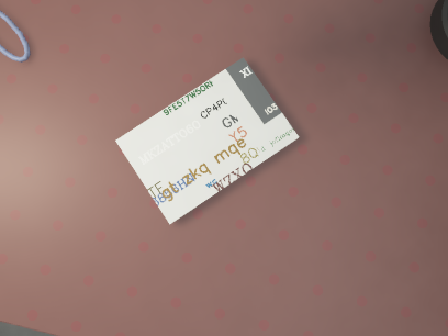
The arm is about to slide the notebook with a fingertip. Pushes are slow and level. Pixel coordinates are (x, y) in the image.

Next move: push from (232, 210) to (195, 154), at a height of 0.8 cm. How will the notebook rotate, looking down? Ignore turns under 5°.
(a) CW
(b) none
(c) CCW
a
